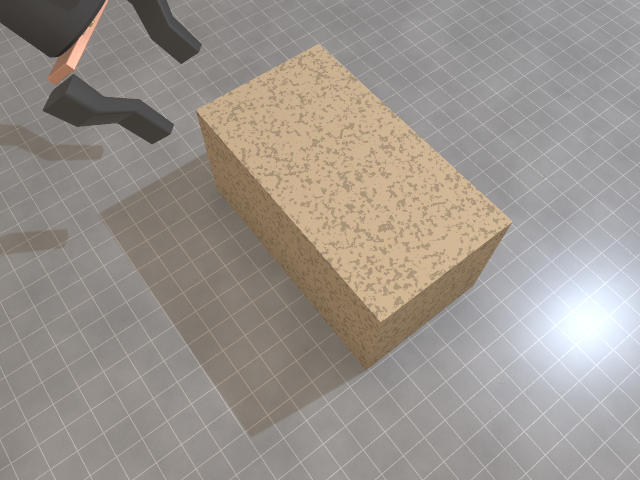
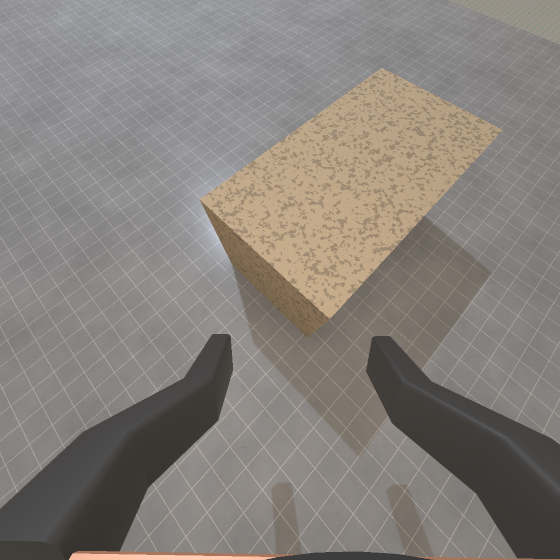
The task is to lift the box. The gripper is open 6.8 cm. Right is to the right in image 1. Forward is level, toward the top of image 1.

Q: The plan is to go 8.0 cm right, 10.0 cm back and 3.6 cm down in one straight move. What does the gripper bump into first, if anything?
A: The box
